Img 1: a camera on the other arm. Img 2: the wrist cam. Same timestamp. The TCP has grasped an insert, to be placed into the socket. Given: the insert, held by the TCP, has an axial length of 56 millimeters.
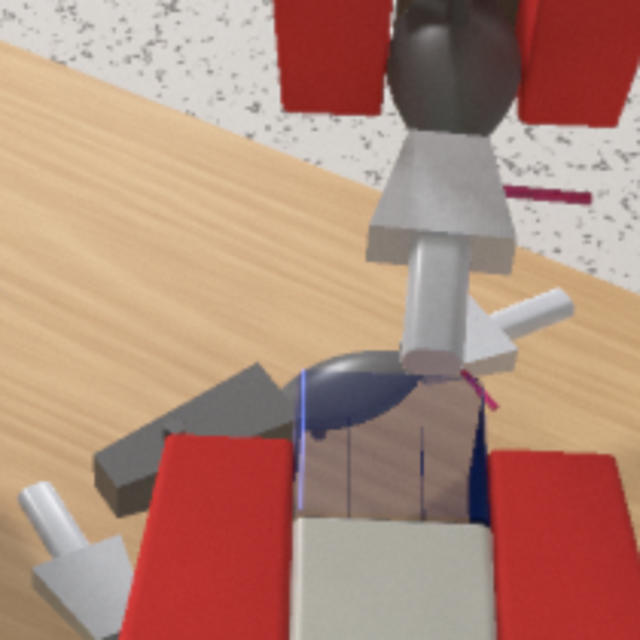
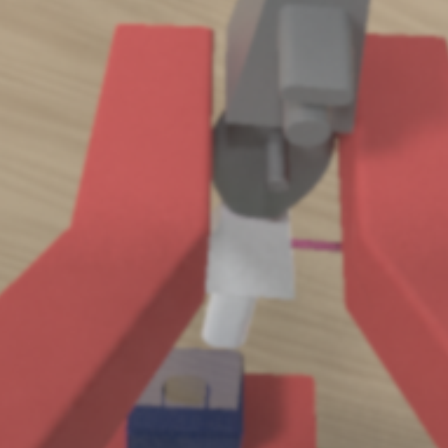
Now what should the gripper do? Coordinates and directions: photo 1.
Tilt the insert's tail end 4 degrees left, pivoting on its tip. Shift the insert 2.9 mm left and 2.0 mm to the near side. Then slide it straight in.
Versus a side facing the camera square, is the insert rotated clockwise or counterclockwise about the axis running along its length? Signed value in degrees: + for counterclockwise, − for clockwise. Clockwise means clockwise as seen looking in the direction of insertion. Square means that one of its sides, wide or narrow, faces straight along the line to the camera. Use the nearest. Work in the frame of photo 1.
+3
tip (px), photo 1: (432, 363)
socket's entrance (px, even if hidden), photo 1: (384, 423)
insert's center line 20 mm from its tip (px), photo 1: (448, 141)
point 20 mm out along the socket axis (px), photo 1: (382, 193)
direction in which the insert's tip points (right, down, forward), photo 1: [-0.10, 0.81, -0.58]
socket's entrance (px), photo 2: (186, 389)
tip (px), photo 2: (224, 335)
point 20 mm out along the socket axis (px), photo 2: (194, 267)
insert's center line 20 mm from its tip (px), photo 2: (255, 210)
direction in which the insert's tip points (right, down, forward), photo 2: [-0.10, 0.59, 0.80]
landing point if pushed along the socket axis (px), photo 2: (220, 374)
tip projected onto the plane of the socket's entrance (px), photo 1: (434, 446)
